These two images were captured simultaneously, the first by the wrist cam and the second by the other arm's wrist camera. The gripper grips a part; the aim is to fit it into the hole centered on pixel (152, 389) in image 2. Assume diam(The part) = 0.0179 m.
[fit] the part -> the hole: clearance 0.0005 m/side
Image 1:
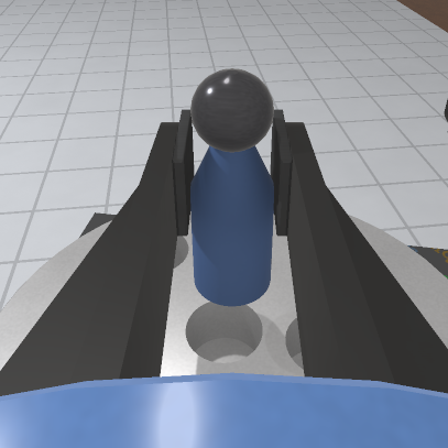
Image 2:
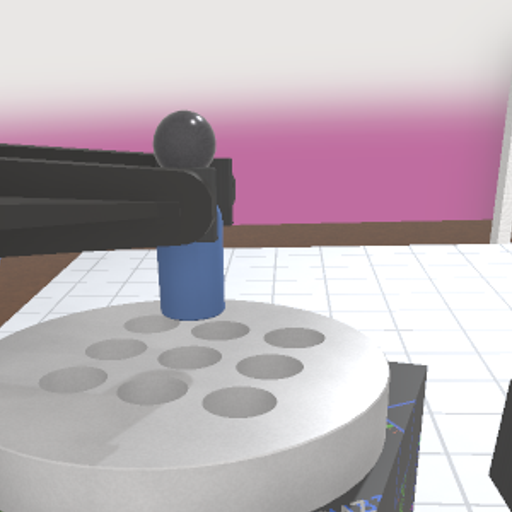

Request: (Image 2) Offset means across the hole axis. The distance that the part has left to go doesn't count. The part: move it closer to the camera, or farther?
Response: Closer
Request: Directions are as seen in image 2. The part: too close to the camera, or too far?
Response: Too far
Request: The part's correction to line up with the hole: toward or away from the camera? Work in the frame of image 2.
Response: Toward
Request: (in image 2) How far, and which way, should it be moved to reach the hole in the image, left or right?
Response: 12.3 mm left
